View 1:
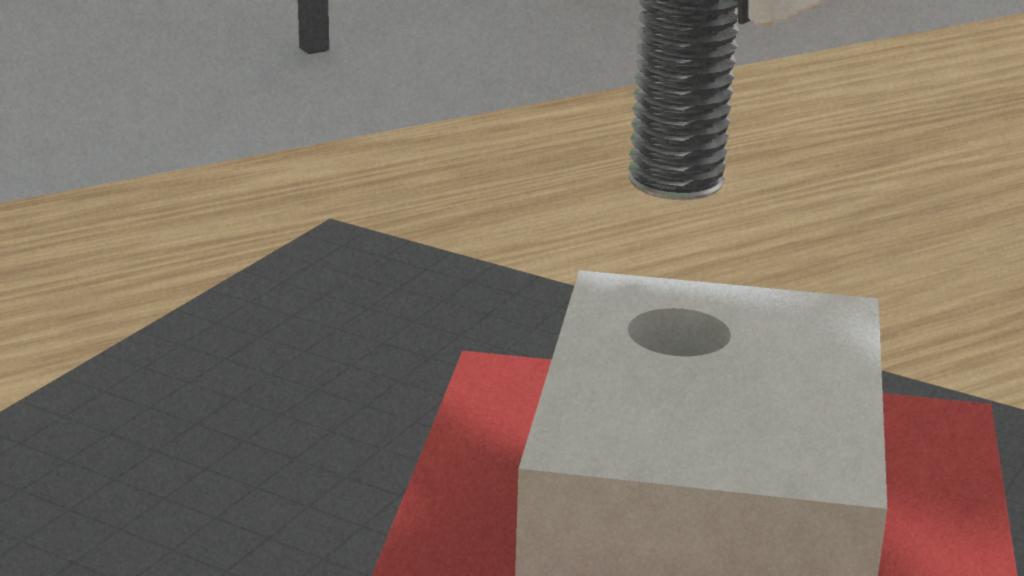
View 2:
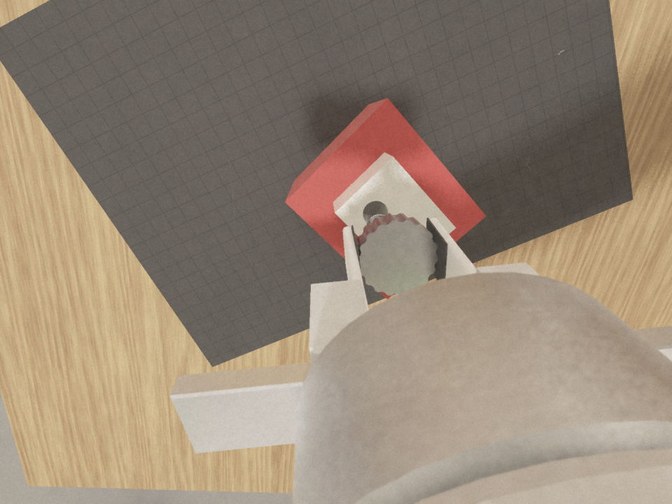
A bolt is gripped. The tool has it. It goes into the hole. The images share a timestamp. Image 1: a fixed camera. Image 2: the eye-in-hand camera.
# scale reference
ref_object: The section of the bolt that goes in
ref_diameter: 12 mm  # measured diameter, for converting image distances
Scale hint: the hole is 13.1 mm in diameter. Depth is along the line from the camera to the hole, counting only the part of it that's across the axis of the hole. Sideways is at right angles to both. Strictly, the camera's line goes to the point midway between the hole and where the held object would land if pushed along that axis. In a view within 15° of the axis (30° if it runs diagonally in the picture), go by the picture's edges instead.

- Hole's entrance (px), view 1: (679, 331)
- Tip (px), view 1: (675, 182)
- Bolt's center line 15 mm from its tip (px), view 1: (685, 65)
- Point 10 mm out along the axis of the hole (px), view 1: (684, 260)
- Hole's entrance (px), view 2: (375, 213)
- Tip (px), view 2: (378, 226)
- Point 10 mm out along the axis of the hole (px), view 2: (378, 218)
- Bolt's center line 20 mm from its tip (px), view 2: (386, 239)
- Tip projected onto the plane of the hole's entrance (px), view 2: (372, 215)
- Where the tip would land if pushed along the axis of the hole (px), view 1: (665, 328)
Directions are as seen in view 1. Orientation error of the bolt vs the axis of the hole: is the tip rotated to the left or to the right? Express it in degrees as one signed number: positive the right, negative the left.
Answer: 0
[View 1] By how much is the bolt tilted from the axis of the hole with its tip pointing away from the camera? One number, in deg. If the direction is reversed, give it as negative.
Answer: 0
